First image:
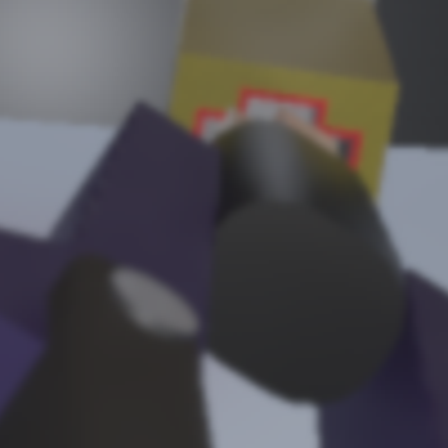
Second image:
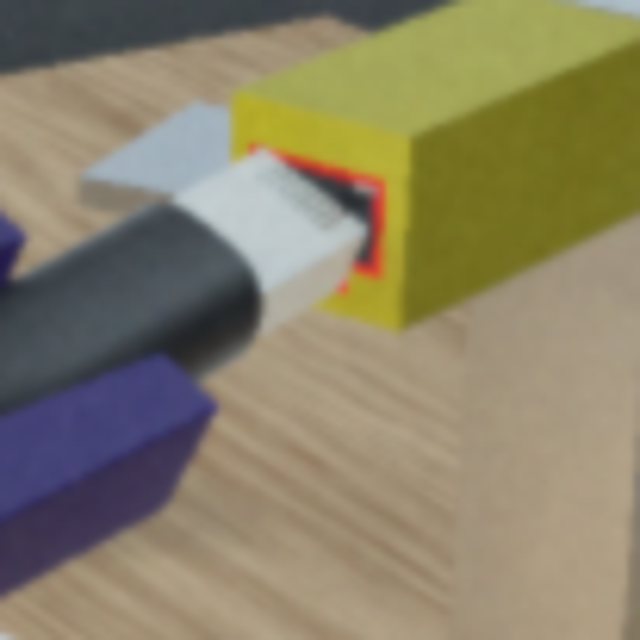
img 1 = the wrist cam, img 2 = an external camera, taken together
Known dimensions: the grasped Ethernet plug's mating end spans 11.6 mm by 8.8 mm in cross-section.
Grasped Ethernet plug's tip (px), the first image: (269, 177)
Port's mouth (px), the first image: (272, 171)
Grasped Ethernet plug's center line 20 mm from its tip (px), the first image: (278, 223)
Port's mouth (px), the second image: (314, 210)
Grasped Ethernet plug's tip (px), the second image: (303, 216)
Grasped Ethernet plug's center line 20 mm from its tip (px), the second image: (157, 302)
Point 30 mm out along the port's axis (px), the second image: (93, 308)
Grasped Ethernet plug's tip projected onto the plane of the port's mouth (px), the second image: (317, 210)
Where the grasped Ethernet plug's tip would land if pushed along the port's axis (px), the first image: (269, 171)
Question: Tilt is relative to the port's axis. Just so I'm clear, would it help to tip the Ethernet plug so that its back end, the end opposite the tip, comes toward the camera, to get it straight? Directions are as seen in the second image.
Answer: Yes
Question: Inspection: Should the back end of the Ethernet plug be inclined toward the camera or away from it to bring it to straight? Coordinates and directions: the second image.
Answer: The back end should be inclined 3.3° toward the camera.
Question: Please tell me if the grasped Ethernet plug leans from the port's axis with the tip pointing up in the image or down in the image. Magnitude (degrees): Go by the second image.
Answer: Up, 4.5°
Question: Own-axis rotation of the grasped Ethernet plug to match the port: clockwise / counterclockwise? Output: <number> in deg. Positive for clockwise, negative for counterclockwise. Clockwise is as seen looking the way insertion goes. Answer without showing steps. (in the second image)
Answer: -24.6
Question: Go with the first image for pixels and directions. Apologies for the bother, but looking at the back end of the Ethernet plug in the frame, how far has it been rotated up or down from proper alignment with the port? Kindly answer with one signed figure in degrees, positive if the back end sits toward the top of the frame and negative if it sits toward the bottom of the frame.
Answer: +5.5°
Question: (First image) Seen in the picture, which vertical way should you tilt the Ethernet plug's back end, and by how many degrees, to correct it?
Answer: Down, 5.5°
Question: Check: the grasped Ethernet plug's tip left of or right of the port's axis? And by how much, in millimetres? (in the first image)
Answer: Left, 0.3 mm
